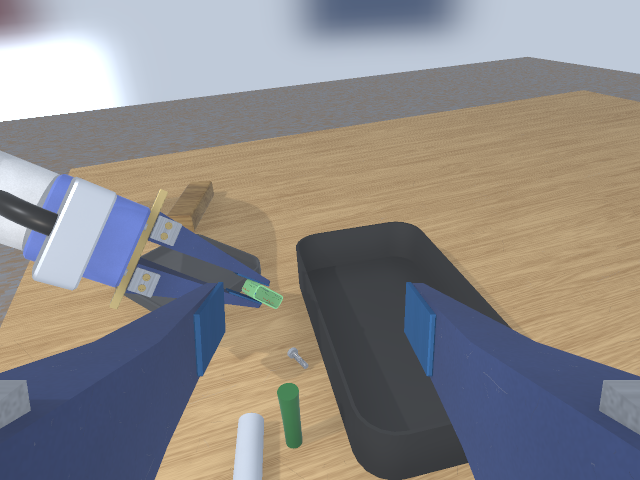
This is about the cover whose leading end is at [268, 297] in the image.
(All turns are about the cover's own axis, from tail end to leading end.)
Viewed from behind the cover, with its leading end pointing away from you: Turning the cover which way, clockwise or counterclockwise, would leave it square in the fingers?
Clockwise
